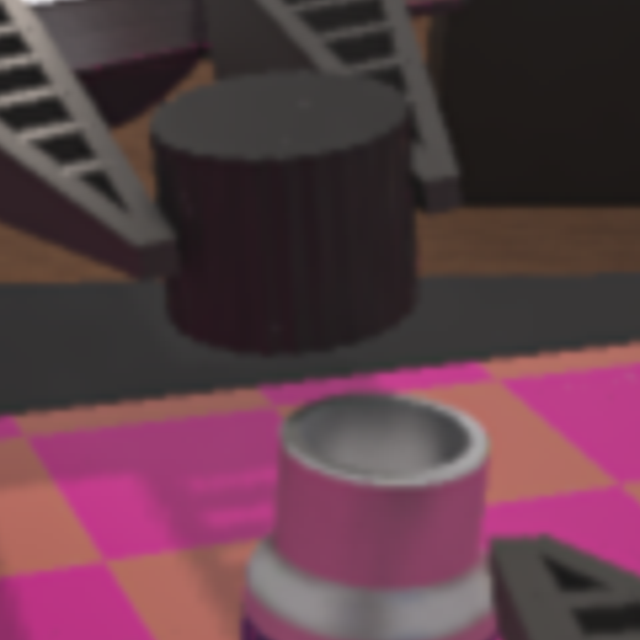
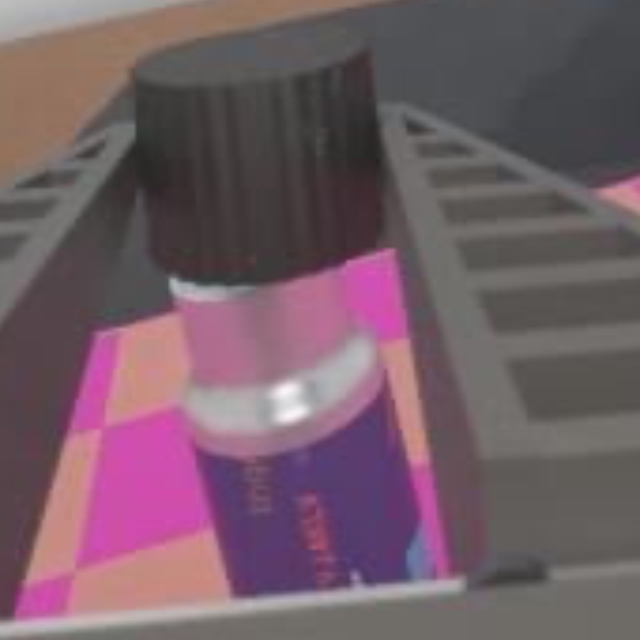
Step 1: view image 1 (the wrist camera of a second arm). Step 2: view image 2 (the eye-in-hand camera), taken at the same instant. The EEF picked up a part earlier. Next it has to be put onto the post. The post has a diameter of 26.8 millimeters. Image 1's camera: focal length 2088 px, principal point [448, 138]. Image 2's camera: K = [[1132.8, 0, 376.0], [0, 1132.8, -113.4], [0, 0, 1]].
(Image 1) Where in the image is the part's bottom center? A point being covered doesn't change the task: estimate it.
[293, 300]

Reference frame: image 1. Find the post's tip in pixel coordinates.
[385, 433]

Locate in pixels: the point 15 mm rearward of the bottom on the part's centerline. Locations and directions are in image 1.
[285, 194]

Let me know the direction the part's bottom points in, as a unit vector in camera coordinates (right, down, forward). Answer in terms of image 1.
[0.04, 0.94, 0.35]

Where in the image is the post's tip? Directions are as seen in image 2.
[251, 254]

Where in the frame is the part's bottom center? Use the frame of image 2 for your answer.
[269, 235]

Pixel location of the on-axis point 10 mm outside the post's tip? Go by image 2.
[235, 196]

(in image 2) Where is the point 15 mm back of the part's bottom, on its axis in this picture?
[258, 132]

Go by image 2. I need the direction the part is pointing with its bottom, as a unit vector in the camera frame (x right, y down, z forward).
[0.09, 0.99, 0.09]

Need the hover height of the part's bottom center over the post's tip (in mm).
10.5

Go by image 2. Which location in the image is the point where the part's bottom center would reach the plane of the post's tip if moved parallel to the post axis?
[286, 303]

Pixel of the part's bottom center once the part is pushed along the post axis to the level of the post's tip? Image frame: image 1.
[288, 372]

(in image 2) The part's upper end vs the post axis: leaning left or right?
Right

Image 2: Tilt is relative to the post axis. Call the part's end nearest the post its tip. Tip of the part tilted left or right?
Left

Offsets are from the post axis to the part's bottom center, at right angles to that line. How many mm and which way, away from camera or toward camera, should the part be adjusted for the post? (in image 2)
21.2 mm away from the camera.

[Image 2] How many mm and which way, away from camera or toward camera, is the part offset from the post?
21.2 mm toward the camera.

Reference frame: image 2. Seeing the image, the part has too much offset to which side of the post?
The right

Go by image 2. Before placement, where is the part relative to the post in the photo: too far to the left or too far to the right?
It's too far to the right.
